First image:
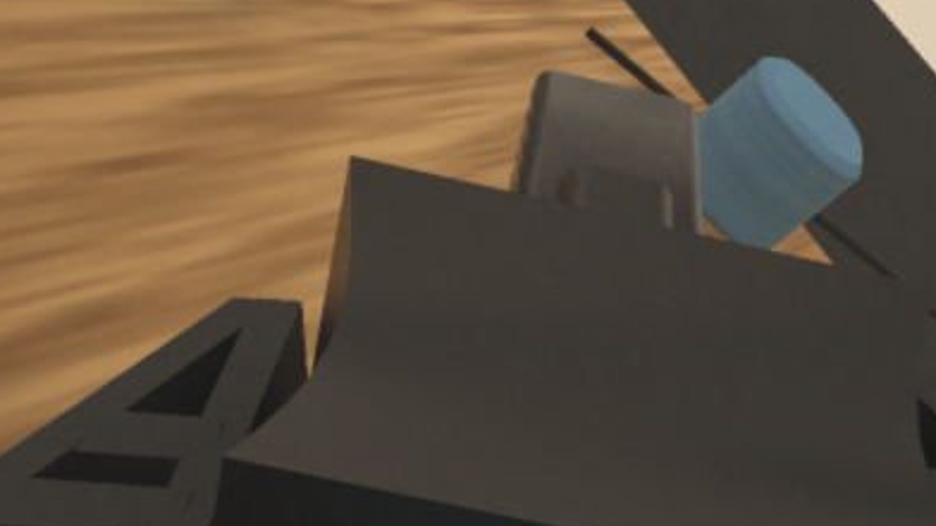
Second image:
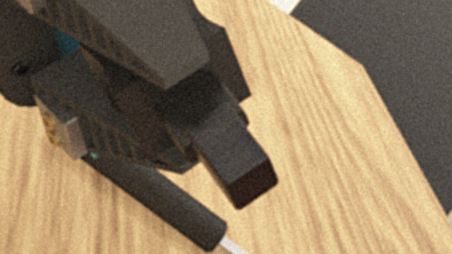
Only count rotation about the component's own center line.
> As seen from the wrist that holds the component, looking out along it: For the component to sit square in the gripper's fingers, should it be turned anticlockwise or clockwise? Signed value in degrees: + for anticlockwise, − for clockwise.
9
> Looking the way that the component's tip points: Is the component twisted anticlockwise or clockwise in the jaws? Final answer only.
Clockwise
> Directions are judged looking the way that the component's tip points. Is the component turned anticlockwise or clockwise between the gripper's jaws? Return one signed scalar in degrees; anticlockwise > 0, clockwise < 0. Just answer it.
-9
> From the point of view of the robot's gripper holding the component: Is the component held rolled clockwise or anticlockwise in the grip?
Clockwise
